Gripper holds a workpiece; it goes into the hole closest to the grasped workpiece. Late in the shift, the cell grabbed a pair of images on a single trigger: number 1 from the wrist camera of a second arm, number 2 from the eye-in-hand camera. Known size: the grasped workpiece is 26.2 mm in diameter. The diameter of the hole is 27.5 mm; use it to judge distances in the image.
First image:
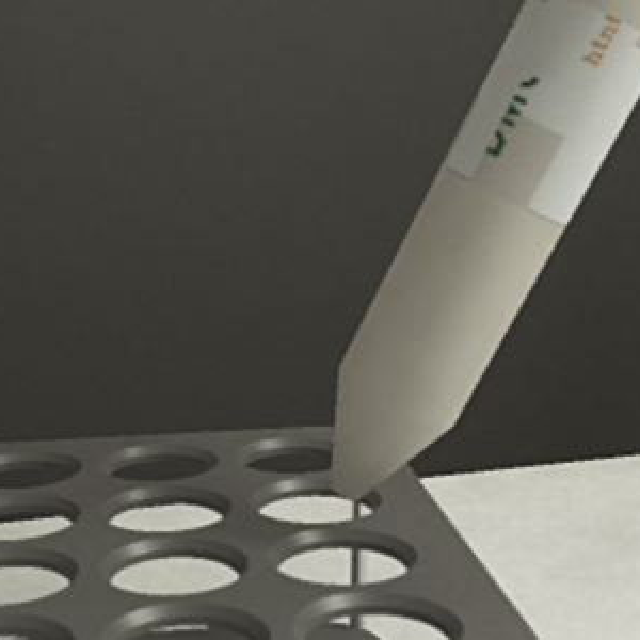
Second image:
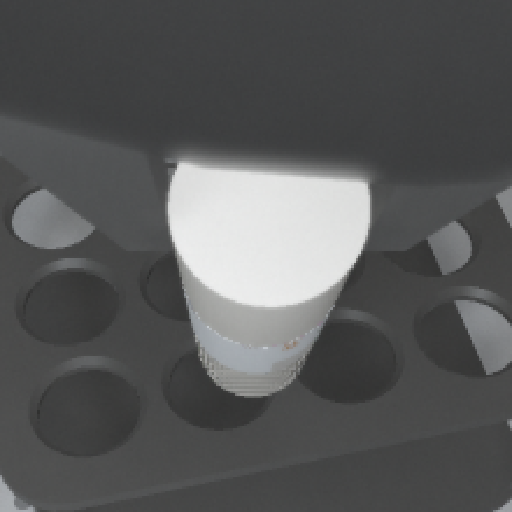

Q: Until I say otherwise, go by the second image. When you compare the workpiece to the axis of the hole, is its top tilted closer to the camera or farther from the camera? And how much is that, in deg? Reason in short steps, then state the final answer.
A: Lower end at (251,356)
50 mm back along its center line: (255,322)
If it were straight, that would be at (252,228)
The difference has a component of 79.3 px closer to the camera
At about 3.62 px/mm, that's 79.3 / 3.62 = 21.9 mm
Its top leans asin(21.9 / 50) = 26° that way, so its lower end points farther from the camera
Answer: 26° closer
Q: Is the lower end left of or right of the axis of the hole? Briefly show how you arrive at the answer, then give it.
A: Lower end at (251,356), hole at (219,379)
Gap along the axis ≈ 11.1 mm
Pushed straight in, it lands at (250,379)
Its miss has a component of 31.2 px right
Scale that way ≈ 3.71 px/mm
Offset = 31.2 / 3.71 = 8.4 mm
Answer: Right
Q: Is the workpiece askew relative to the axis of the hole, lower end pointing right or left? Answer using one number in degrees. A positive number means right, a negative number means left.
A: 0
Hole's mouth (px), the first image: (342,554)
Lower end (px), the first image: (344,492)
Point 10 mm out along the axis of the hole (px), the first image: (342,510)
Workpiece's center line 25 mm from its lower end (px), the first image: (399,389)
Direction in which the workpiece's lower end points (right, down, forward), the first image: [-0.40, 0.82, 0.41]
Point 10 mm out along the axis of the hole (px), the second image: (218,358)
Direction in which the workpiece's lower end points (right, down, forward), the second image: [0.00, 0.16, 0.99]
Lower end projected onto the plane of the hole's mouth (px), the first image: (343,540)
